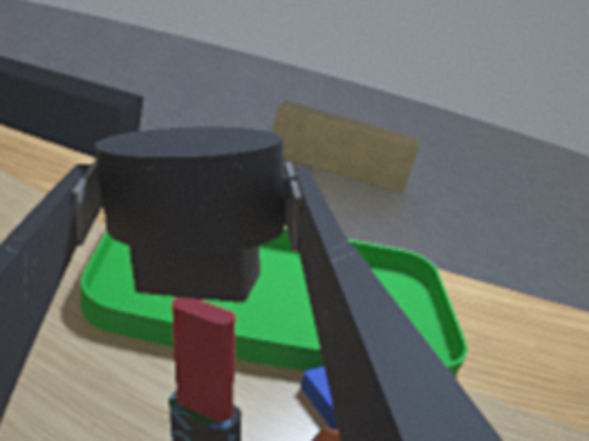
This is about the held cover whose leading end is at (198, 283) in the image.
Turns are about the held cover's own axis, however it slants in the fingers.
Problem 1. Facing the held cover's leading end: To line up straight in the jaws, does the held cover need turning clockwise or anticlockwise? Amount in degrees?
clockwise, 17 degrees

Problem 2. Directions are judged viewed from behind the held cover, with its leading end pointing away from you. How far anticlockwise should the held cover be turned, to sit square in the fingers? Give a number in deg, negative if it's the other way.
17

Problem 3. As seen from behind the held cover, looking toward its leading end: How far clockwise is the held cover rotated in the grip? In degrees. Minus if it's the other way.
17

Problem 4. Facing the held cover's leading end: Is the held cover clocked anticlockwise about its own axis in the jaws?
yes

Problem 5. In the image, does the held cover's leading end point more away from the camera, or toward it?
away
